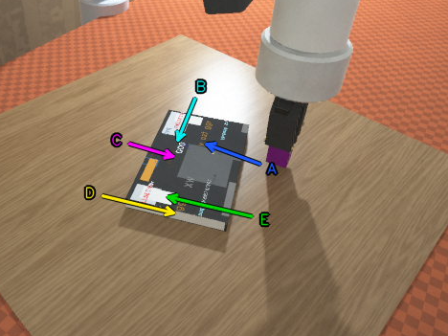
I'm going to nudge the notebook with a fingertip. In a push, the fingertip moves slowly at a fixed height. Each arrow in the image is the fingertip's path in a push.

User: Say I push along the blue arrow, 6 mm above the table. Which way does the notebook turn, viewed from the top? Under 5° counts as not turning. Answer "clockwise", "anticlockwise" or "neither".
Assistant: anticlockwise
